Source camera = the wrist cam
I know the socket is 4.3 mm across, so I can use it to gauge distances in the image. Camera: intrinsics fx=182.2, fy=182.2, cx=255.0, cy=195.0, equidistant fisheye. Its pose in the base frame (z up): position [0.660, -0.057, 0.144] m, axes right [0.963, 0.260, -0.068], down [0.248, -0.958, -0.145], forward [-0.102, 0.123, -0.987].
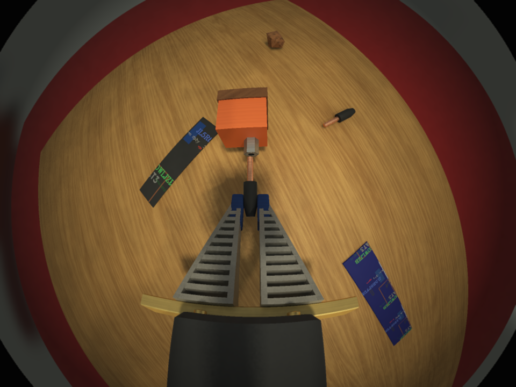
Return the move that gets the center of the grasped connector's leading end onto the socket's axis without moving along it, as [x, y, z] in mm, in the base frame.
[0.8, 0.2, 0.0]
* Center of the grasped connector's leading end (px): [250, 156]
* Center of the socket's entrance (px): [251, 154]
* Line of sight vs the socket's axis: 69°
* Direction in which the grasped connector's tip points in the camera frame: [-0.02, -0.99, 0.17]
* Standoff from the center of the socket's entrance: 1.7 mm
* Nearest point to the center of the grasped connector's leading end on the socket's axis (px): [251, 156]
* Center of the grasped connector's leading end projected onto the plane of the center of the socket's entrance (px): [250, 154]
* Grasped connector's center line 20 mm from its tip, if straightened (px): [249, 185]
